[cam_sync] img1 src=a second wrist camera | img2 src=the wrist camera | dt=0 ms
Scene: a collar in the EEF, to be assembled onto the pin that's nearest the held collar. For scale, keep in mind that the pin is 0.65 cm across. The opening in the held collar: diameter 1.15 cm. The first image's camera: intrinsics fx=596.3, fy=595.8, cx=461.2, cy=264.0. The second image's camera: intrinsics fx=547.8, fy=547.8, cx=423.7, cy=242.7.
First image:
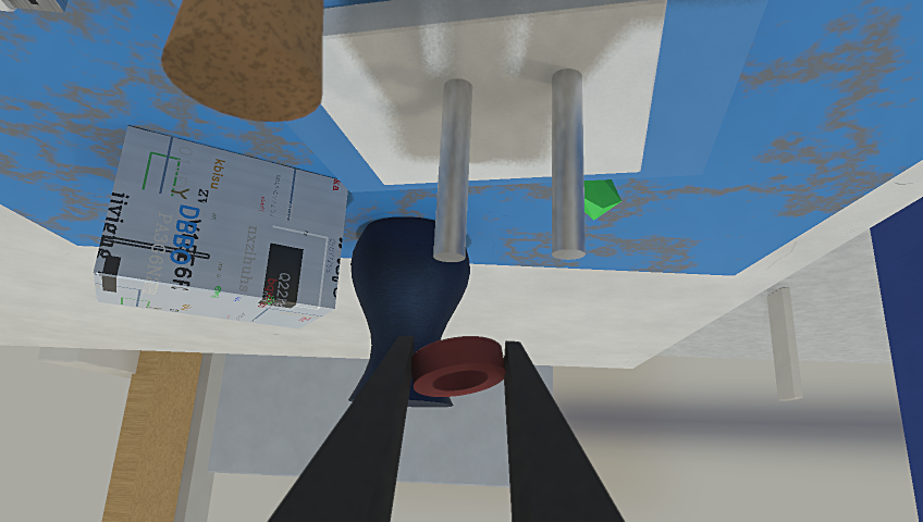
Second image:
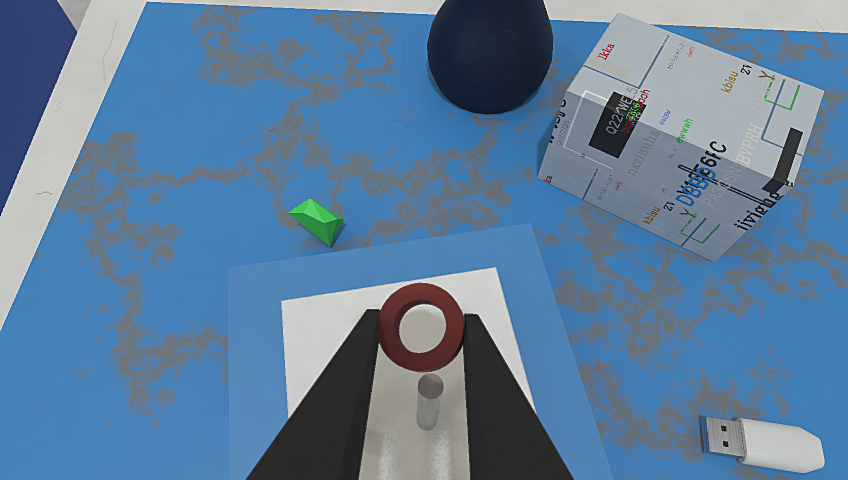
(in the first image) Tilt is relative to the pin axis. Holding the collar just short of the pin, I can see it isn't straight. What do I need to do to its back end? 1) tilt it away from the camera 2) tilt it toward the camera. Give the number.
1
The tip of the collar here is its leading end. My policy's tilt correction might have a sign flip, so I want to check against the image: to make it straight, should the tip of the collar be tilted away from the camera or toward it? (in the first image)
The tip should be tilted toward the camera.
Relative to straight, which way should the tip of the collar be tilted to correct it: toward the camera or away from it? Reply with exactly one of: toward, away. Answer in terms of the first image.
toward
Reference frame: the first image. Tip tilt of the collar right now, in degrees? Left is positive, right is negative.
+11°
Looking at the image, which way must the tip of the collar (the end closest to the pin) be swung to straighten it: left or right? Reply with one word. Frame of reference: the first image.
right
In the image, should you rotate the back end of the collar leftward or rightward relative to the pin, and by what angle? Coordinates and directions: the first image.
Leftward, 11°
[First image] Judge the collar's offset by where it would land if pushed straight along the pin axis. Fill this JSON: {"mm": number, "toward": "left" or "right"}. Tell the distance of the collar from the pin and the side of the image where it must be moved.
{"mm": 2.5, "toward": "left"}
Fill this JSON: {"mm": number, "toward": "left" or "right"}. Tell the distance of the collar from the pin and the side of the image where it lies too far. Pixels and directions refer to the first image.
{"mm": 2.5, "toward": "right"}
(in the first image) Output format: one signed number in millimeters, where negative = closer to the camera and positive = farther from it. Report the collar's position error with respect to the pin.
7.8
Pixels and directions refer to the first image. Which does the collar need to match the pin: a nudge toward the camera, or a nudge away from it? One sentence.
It needs a nudge toward the camera.
